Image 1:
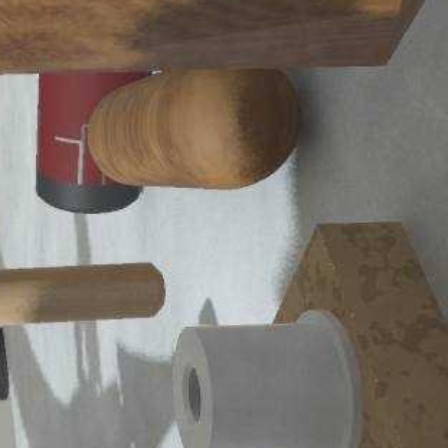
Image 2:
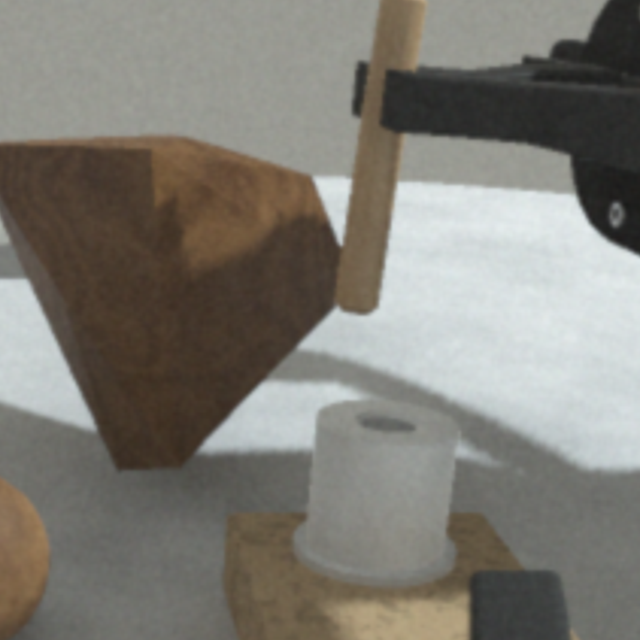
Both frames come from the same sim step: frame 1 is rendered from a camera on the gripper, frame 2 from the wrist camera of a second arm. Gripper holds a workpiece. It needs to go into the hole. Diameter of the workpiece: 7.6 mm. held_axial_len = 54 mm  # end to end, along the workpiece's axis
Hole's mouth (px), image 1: (191, 394)
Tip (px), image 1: (159, 289)
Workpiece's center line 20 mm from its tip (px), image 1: (14, 296)
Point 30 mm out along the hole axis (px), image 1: (2, 401)
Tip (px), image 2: (355, 311)
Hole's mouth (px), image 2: (388, 421)
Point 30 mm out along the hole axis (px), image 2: (410, 226)
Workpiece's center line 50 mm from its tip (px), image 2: (401, 16)
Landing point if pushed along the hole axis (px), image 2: (349, 368)
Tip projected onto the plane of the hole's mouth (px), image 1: (232, 287)

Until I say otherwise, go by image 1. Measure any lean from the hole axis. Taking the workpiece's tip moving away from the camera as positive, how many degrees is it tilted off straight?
3°

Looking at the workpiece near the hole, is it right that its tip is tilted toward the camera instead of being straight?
No

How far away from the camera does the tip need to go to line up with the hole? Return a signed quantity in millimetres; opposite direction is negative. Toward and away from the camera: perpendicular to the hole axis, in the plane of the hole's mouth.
23.2

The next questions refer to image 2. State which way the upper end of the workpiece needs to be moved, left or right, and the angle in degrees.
Left, 2 degrees

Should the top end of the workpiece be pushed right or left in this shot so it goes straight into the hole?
Left.
